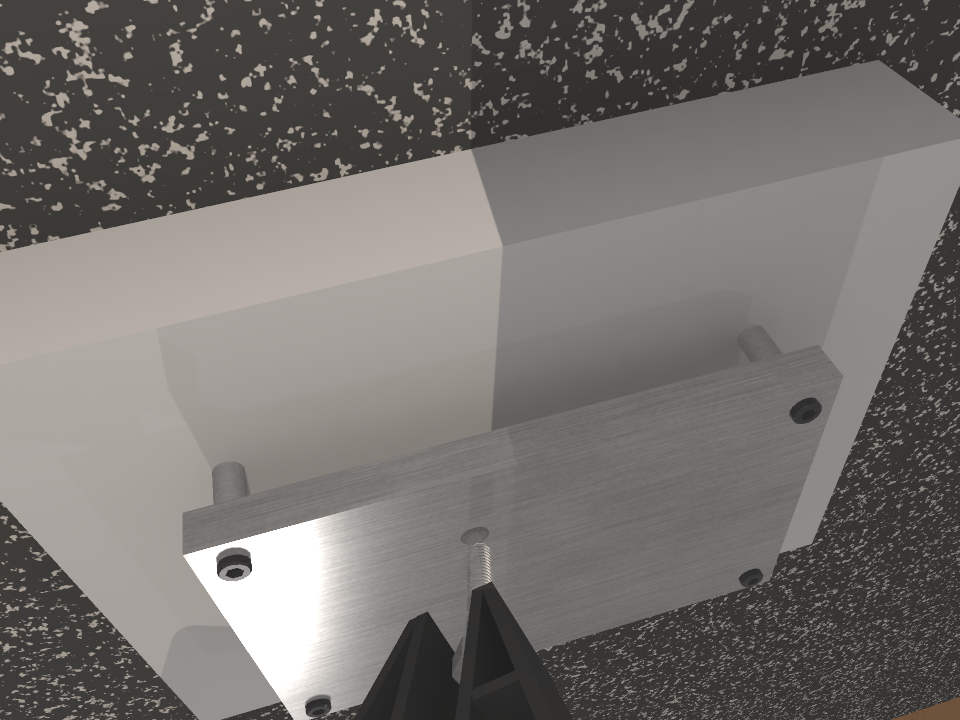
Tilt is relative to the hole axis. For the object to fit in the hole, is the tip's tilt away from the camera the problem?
Yes
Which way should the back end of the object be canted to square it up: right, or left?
It should be canted right.
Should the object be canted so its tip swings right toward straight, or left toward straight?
Left
